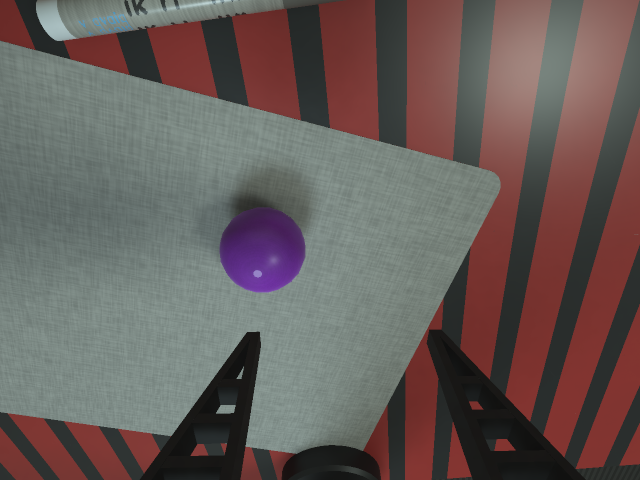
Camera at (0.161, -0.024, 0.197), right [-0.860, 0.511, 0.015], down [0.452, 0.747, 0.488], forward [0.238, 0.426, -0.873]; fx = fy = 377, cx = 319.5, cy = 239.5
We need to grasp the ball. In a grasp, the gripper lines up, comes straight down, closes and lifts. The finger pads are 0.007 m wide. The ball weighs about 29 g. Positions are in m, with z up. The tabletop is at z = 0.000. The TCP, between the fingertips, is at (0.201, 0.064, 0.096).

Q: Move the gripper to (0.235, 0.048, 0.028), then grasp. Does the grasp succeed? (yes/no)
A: yes

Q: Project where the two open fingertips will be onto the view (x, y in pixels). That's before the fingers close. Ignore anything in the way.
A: (205, 249) and (321, 248)

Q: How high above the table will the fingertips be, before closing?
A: 0.028 m

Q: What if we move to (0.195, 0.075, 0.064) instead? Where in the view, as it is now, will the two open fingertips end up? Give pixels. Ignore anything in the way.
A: (296, 296) and (432, 295)

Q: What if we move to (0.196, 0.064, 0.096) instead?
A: (273, 332) and (442, 330)

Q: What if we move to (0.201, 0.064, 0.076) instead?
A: (266, 303) and (414, 301)

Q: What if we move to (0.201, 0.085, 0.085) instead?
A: (293, 350) and (440, 348)

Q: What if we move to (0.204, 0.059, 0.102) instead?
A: (241, 344) and (419, 341)

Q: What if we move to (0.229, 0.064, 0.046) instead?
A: (227, 286) and (349, 285)

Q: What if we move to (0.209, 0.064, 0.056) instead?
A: (258, 282) and (390, 280)

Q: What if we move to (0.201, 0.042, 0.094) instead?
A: (222, 291) and (400, 289)
